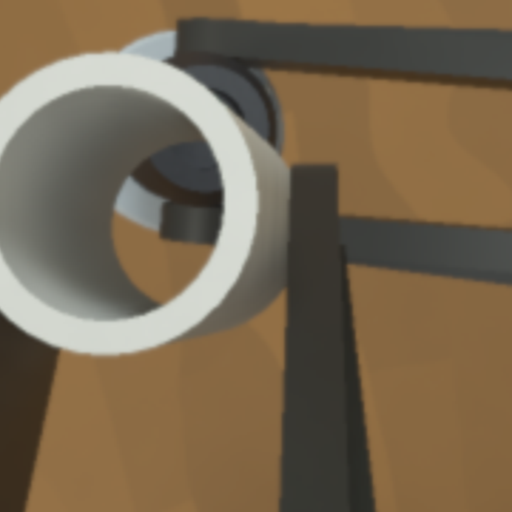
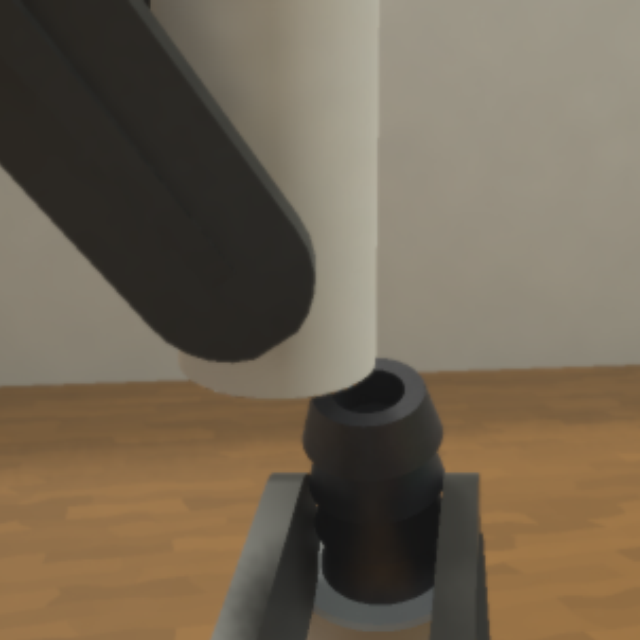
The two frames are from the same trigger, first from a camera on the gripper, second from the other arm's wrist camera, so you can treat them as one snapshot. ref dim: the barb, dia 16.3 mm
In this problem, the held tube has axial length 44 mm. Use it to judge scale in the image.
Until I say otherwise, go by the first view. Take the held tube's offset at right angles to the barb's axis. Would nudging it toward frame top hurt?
No
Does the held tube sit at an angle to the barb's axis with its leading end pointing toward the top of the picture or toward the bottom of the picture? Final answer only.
Down
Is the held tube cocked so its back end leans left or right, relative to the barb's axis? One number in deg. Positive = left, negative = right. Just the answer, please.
13
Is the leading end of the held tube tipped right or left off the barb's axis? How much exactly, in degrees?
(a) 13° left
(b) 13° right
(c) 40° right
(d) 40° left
b
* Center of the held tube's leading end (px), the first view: (196, 225)
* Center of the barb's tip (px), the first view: (205, 128)
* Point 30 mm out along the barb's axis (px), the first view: (240, 122)
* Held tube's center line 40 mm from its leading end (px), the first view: (117, 205)
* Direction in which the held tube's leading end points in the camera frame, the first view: [0.04, 0.07, 1.00]
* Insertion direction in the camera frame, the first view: [-0.19, -0.01, 0.98]
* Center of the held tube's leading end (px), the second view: (278, 361)
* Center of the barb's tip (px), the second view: (368, 390)
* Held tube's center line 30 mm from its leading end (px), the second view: (268, 76)
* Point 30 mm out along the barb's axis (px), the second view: (343, 137)
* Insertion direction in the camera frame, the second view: [0.00, 0.73, 0.68]
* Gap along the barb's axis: 4 mm
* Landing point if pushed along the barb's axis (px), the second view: (282, 388)
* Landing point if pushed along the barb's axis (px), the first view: (193, 224)
